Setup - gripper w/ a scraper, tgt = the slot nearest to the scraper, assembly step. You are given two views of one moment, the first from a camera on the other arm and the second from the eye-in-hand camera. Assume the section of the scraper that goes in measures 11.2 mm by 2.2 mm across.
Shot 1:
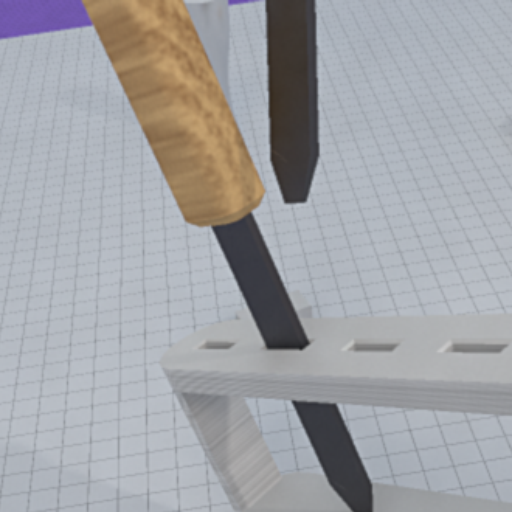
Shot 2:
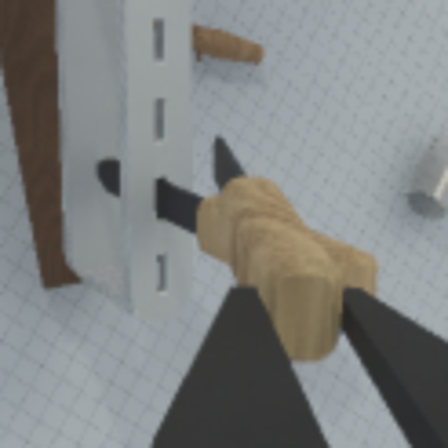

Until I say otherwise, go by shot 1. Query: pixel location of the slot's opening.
(371, 345)
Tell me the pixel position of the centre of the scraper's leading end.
(295, 203)
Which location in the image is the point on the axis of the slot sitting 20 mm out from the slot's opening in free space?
(332, 249)
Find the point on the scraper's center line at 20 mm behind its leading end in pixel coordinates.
(292, 88)
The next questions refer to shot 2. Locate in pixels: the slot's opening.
(160, 121)
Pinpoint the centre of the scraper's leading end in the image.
(215, 152)
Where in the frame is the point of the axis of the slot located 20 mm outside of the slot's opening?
(195, 132)
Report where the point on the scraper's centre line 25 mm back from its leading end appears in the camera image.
(224, 170)
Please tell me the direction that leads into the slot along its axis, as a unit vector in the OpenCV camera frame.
[-0.47, -0.22, 0.85]
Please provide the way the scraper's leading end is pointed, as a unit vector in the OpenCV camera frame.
[-0.03, -0.22, 0.98]
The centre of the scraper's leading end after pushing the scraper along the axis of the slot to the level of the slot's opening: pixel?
(162, 133)
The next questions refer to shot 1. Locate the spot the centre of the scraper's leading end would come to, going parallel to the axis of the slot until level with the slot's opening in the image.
(355, 346)
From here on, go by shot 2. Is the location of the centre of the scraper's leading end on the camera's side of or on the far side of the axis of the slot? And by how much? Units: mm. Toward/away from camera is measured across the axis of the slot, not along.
2 mm to the far side
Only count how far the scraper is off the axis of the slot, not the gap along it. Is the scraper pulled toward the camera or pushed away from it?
pushed
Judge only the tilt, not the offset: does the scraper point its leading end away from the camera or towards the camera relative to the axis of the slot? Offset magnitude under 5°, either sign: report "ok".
Away
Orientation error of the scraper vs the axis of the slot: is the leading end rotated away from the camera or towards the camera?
Away
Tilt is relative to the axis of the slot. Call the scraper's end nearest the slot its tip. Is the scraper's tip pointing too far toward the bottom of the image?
No
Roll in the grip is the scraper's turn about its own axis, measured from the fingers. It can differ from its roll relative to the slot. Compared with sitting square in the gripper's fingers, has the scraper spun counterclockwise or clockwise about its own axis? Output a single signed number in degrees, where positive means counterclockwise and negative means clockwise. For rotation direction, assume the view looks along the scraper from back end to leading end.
0
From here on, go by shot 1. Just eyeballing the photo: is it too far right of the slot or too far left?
It's too far left.
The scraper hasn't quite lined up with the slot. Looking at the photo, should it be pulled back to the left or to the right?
It should be pulled back to the right.
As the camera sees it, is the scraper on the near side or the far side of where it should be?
the far side
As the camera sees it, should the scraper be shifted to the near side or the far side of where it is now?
the near side
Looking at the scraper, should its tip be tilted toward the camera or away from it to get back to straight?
away
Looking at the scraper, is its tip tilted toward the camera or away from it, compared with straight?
toward
